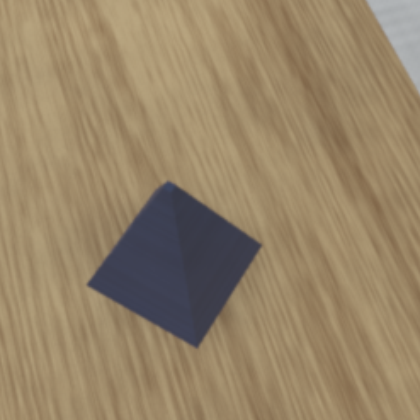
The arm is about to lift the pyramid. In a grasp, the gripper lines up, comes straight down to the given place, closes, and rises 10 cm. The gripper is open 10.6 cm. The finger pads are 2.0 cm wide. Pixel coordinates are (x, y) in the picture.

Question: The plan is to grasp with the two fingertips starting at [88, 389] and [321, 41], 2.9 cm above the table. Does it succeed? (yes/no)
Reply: yes
